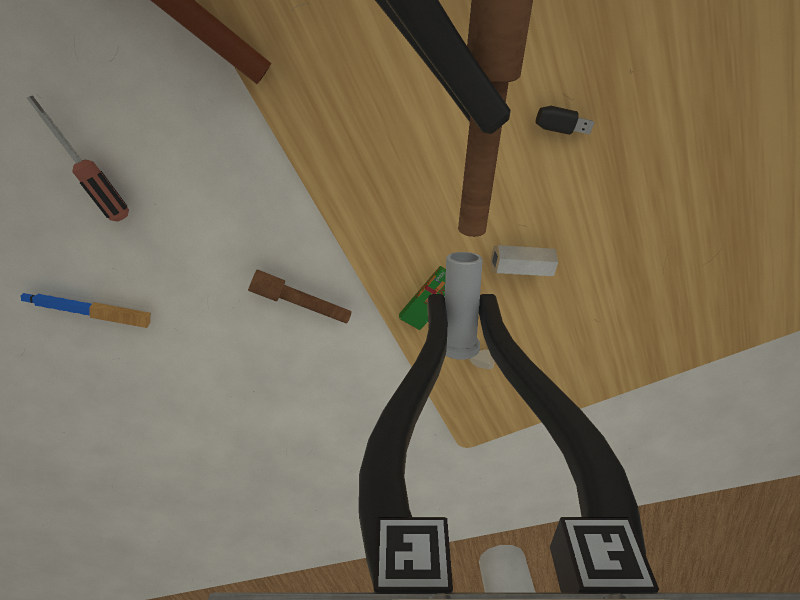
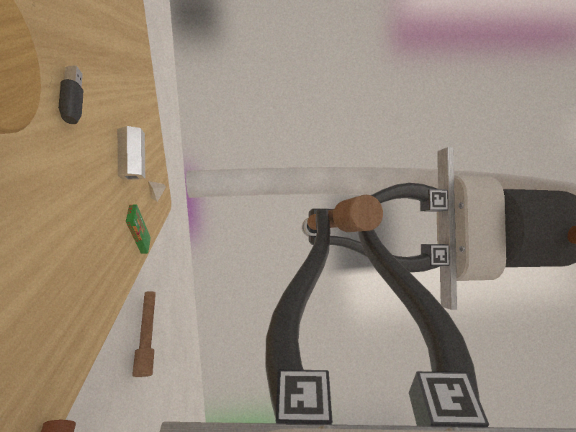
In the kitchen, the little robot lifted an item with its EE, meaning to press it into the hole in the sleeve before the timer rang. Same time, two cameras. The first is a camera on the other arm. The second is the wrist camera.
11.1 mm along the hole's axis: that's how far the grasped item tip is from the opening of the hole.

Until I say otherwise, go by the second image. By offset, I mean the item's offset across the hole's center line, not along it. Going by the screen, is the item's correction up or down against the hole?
The correction is down on the screen.

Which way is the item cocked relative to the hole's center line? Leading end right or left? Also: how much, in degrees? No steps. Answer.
Left, 16°

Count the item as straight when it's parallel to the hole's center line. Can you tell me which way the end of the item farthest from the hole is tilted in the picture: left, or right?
Right

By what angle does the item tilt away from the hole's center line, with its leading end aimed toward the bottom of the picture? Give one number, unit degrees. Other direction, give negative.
1

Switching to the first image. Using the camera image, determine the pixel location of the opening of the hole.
x=464, y=257

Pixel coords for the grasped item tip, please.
x=472, y=229

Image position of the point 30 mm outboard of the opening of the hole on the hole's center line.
x=468, y=178

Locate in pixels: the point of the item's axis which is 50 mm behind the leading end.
x=490, y=91

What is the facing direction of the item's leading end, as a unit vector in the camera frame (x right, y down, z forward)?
[-0.02, 0.77, 0.64]

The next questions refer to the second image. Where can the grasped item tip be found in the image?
x=314, y=221

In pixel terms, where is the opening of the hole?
x=314, y=225

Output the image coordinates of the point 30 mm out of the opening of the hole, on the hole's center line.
x=316, y=224

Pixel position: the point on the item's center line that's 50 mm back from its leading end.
x=344, y=216

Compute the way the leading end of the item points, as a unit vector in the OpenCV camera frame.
[-0.24, 0.07, 0.97]

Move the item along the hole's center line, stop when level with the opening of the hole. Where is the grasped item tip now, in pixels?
x=314, y=222

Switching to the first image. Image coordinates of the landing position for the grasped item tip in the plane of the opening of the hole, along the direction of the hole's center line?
x=470, y=257

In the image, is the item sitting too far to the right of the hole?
Yes

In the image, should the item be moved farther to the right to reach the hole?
No

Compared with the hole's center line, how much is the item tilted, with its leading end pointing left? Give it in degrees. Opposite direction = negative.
3

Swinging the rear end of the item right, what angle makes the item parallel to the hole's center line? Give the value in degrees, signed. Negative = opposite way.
-3
